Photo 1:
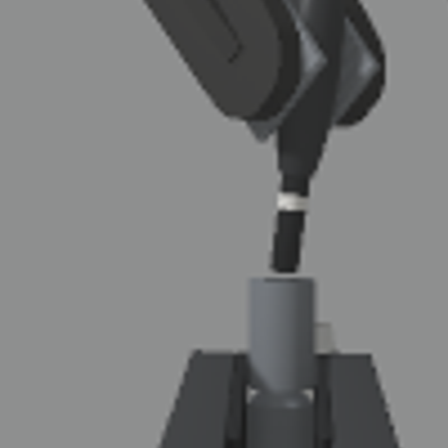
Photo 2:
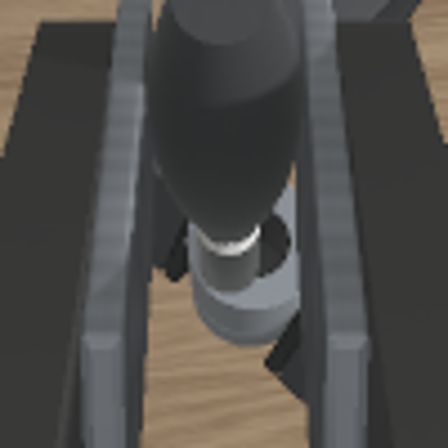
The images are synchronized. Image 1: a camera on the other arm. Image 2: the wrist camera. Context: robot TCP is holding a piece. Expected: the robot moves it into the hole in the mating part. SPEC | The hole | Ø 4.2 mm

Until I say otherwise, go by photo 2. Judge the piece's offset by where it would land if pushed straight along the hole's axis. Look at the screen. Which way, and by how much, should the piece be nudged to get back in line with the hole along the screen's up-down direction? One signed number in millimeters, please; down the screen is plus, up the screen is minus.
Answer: -2 mm
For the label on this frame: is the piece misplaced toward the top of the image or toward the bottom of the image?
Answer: Bottom
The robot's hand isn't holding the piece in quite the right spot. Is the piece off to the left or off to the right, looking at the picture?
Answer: It's off to the left.
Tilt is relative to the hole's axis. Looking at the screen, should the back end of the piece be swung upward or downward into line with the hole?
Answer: downward
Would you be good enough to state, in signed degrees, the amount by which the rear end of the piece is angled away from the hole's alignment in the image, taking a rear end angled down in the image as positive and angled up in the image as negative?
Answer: -9°
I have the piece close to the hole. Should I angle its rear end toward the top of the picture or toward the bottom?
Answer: Bottom
